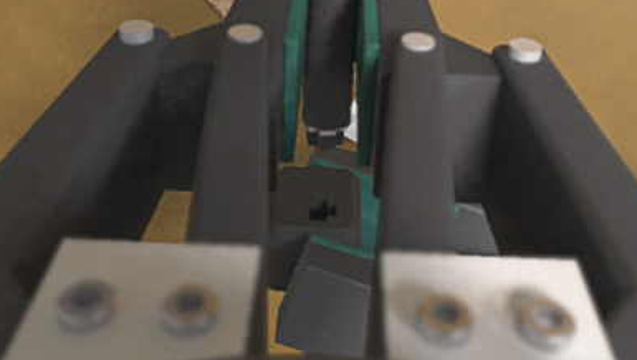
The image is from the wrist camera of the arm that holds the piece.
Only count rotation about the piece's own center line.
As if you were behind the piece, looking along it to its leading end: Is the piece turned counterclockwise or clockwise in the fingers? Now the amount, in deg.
Counterclockwise, 10 deg

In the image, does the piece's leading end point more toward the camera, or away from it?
Away

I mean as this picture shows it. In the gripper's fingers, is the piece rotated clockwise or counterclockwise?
Counterclockwise
